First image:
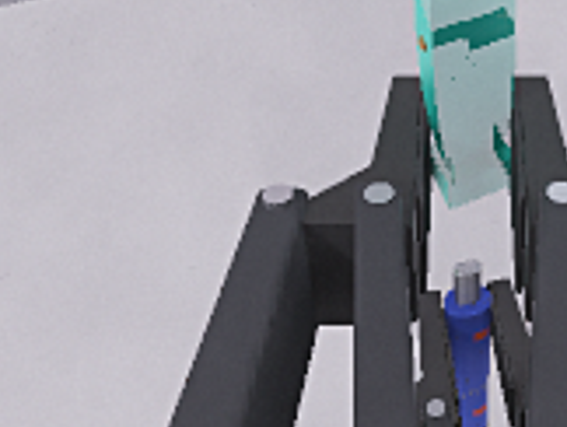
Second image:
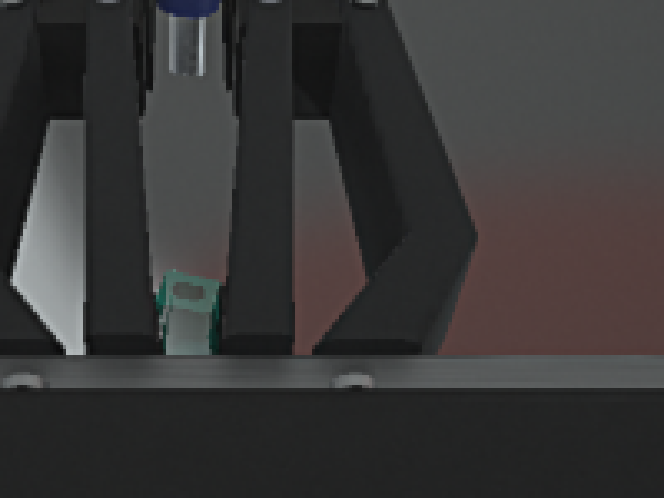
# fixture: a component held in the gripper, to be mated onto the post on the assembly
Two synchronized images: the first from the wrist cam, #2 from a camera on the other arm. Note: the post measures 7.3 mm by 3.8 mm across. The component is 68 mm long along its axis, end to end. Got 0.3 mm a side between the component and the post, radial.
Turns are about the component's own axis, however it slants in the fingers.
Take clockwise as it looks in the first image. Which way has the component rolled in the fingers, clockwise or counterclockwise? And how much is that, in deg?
counterclockwise, 24°
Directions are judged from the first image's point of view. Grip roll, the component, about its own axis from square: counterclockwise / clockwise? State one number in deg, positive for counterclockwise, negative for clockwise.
24
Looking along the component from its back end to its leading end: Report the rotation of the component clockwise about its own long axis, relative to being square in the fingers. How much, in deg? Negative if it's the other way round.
-24
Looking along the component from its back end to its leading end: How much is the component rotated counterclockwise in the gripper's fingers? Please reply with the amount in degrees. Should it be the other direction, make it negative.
24
